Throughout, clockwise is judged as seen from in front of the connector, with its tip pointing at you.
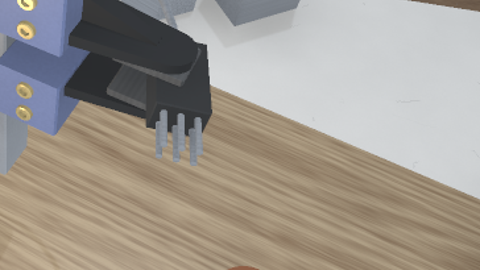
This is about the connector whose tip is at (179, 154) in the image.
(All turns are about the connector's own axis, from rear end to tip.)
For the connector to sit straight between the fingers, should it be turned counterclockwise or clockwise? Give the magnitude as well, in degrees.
7° counterclockwise

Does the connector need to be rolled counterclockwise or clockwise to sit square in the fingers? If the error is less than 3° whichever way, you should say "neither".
counterclockwise
